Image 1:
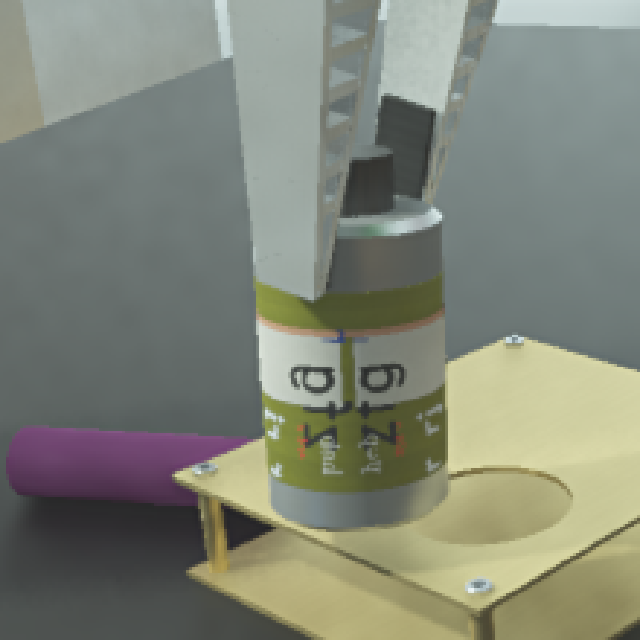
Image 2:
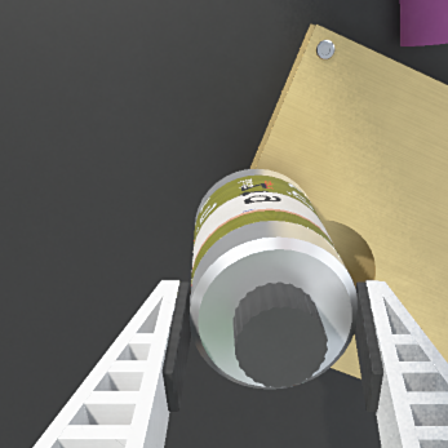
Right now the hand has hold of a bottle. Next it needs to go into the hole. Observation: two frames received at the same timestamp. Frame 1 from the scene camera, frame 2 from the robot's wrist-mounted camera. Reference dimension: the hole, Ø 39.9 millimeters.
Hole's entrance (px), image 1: (488, 503)
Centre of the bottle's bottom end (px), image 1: (360, 501)
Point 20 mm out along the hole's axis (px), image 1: (482, 426)
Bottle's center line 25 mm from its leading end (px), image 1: (355, 394)
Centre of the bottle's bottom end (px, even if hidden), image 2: (255, 226)
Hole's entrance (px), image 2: (318, 274)
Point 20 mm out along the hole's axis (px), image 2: (323, 298)
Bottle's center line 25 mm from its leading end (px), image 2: (261, 254)
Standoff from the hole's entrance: 9 mm
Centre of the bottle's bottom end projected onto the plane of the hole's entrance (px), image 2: (255, 217)
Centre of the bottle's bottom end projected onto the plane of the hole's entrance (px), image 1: (364, 538)

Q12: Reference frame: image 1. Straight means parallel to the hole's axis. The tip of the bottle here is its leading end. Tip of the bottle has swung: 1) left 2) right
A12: 1

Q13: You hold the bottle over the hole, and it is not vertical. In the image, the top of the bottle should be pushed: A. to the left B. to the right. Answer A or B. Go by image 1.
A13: A

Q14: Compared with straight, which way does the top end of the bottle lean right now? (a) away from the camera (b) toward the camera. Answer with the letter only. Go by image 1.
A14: a

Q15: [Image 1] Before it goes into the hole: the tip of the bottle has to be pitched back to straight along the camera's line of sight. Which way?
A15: Away from the lens

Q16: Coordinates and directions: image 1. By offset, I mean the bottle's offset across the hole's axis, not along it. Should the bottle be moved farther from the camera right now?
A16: Yes
